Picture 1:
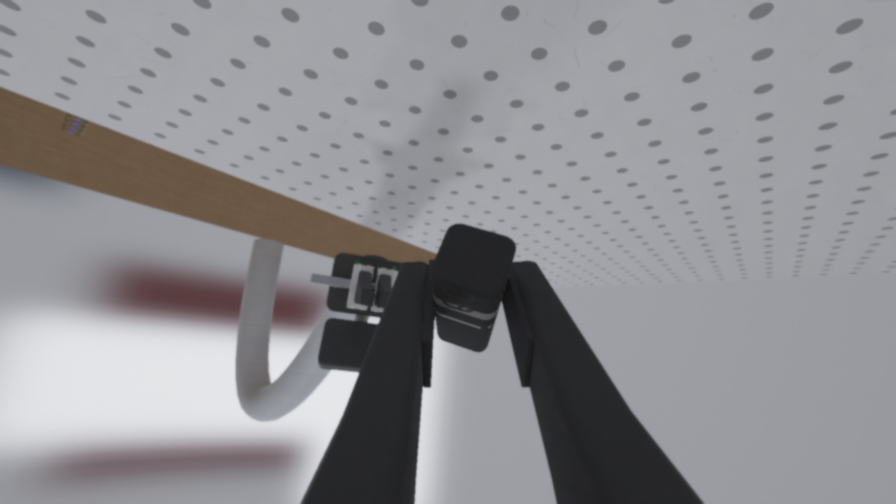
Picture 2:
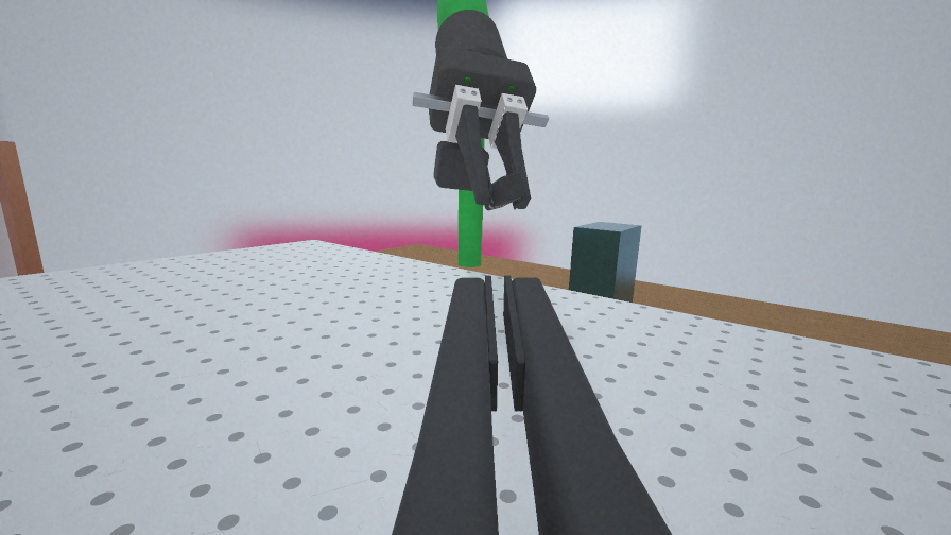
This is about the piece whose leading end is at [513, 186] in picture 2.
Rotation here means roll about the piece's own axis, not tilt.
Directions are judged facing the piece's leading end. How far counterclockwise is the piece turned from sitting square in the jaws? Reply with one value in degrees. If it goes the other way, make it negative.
20
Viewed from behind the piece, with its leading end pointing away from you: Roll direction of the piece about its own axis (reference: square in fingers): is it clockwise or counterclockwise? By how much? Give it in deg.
clockwise, 20 deg
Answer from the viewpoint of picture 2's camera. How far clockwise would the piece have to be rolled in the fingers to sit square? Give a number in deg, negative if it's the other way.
20
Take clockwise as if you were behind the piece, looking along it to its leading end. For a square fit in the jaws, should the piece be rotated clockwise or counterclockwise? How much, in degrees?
counterclockwise, 20 deg
